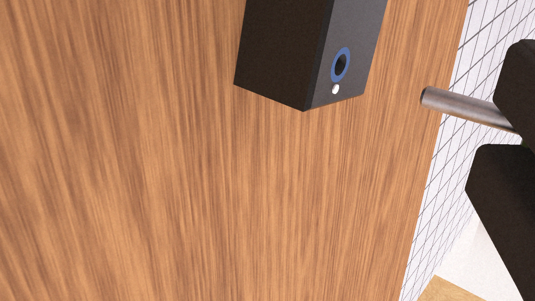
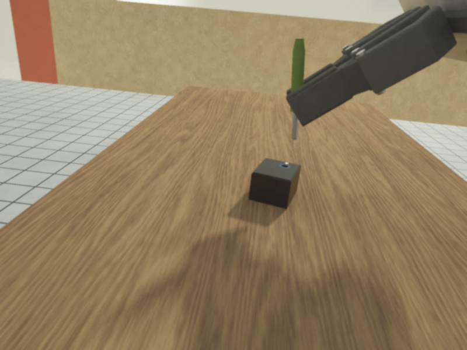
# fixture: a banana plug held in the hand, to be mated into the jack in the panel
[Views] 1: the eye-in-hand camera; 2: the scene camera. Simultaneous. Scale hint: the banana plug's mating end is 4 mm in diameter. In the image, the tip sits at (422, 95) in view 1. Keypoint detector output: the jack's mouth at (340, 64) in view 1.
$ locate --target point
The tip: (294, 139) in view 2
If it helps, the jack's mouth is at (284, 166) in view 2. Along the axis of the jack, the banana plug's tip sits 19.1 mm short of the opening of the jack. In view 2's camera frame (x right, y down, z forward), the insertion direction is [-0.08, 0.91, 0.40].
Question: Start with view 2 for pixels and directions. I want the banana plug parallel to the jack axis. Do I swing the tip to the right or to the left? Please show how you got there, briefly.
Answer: Tip at (294, 139)
50 mm back along its center line: (298, 55)
If it were straight, that would be at (307, 56)
The difference has a component of 9.2 px to the left
At about 1.76 px/mm, that's 9.2 / 1.76 = 5.2 mm
Its back end leans asin(5.2 / 50) = 6° that way, so its tip points to the right
Final answer: left

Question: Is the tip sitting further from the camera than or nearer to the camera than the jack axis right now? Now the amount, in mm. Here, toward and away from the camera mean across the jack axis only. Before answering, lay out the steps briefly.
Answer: View 2: tip at (294, 139), jack at (284, 166)
View 1: tip at (422, 95), jack at (340, 64)
Let g be the gap along the axis, d the offset away from view 2's camera, and s the offset to the right in view 2
s ≈ 3.5 mm
In view 2 it looks 17.6 mm out along the axis: 0.93 g + 0.36 d = 17.6
In view 1 it looks 0.7 mm across the axis (down is positive): 0.92 d + 0.39 s = 0.7
Solving: g = 19.2 mm, d = -0.7 mm
Final answer: nearer, 0.7 mm
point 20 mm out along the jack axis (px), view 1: (433, 95)
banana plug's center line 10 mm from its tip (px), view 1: (479, 111)
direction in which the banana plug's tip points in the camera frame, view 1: [-0.85, -0.32, 0.43]
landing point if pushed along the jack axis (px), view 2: (290, 167)
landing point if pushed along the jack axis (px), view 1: (331, 65)

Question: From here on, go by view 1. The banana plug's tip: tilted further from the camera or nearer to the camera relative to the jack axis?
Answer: nearer

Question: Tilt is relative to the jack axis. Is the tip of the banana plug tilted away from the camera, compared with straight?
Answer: No
